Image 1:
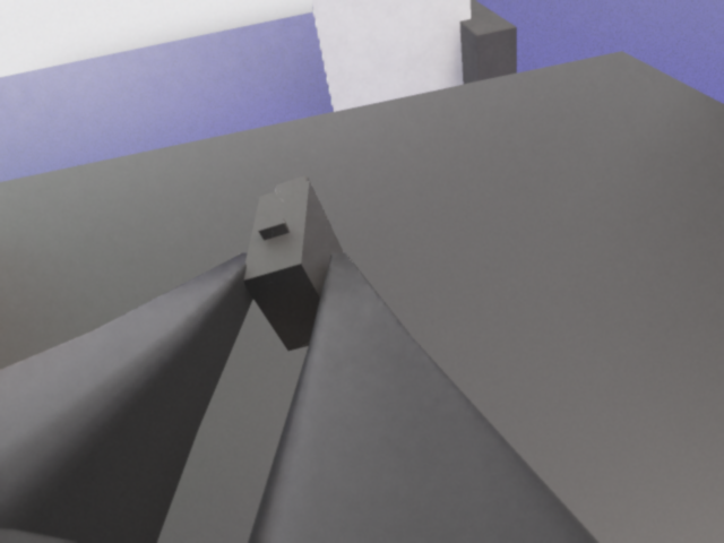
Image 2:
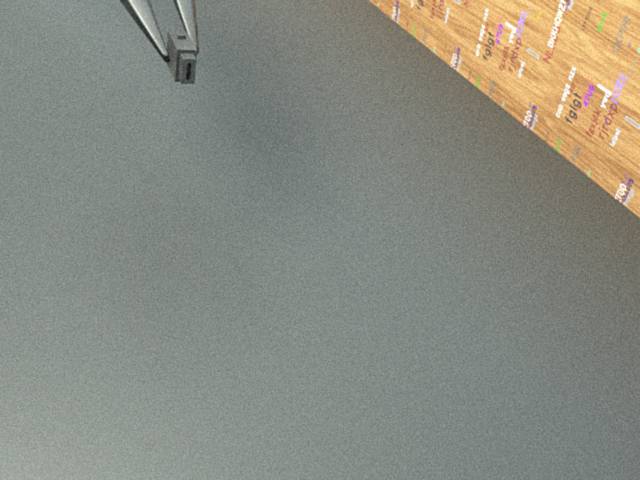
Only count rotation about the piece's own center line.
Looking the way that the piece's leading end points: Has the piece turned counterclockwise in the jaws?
yes
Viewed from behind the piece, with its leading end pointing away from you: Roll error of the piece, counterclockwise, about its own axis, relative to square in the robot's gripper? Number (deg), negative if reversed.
19
